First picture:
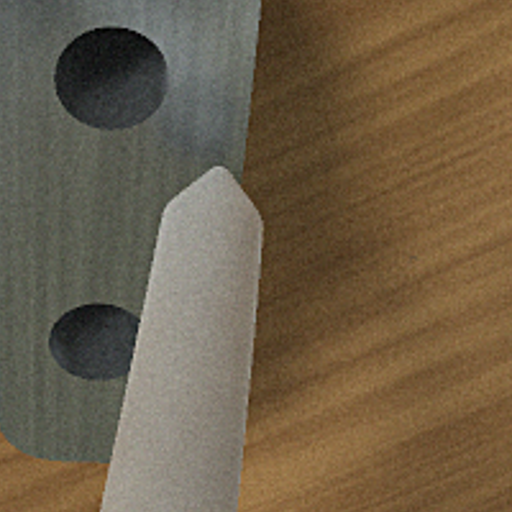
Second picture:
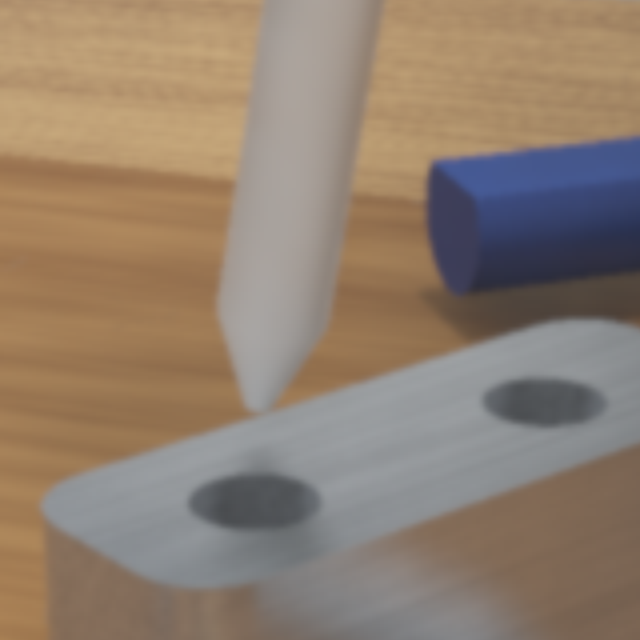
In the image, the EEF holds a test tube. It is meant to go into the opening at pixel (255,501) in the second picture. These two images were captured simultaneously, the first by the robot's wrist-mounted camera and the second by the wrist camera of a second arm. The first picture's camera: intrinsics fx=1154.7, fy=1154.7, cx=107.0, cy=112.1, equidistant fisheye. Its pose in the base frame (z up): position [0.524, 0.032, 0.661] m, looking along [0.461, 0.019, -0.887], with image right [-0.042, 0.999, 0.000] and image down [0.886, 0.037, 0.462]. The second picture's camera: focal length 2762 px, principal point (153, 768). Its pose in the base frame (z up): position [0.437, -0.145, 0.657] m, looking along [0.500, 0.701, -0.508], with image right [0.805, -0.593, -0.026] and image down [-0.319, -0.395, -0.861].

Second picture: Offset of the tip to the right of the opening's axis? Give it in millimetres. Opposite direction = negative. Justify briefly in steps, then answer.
Tip at (258, 405), opening at (255, 501)
Gap along the axis ≈ 2.7 mm
Pushed straight in, it lands at (258, 432)
Its miss has a component of 3.4 px right
Scale that way ≈ 10.77 px/mm
Offset = 3.4 / 10.77 = 0.3 mm
Answer: 0.3
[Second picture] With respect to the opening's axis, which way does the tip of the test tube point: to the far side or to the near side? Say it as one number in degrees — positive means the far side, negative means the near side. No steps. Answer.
5
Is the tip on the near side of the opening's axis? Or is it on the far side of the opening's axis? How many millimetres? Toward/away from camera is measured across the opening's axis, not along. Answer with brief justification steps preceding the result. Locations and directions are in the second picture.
The second picture: tip at (258, 405), opening at (255, 501)
The first picture: tip at (219, 176), opening at (111, 79)
Let g be the gap along the axis, d the offset away from the second picture's camera, and s the offset to the right in the second picture
s ≈ 0.3 mm
In the second picture it looks 9.1 mm out along the axis: 0.91 g + 0.42 d = 9.1
In the first picture it looks 11.6 mm across the axis (right is positive): 0.76 d - 0.65 s = 11.6
Solving: g = 2.8 mm, d = 15.5 mm
Answer: far side, 15.5 mm
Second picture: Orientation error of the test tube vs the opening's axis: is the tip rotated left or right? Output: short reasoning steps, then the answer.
Tip at (258, 405)
30 mm back along its center line: (307, 105)
If it were straight, that would be at (255, 93)
The difference has a component of 51.0 px right
At about 11.26 px/mm, that's 51.0 / 11.26 = 4.5 mm
Its back end leans asin(4.5 / 30) = 9° that way, so its tip points left
Answer: left
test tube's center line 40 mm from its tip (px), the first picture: (178, 450)
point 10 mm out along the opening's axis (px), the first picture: (111, 123)
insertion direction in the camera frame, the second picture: [0.03, 0.86, 0.51]
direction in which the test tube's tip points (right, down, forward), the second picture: [-0.12, 0.81, 0.57]
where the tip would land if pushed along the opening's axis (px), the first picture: (217, 163)
